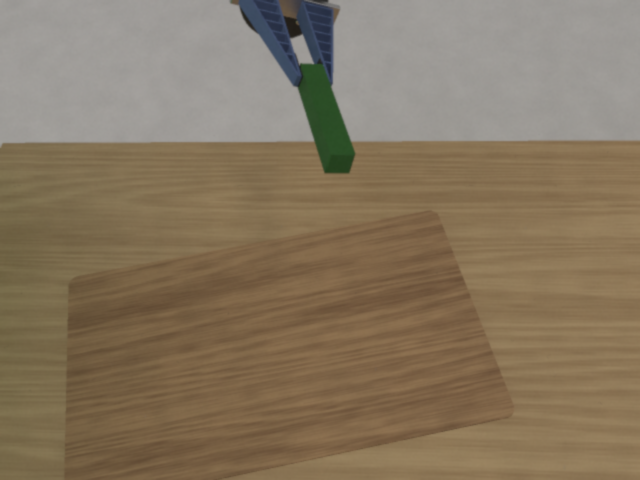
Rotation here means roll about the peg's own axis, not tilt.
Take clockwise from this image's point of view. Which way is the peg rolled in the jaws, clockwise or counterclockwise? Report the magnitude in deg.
10 degrees counterclockwise
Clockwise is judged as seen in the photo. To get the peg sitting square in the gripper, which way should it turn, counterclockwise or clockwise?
clockwise
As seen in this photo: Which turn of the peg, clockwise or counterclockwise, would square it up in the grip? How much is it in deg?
10 degrees clockwise
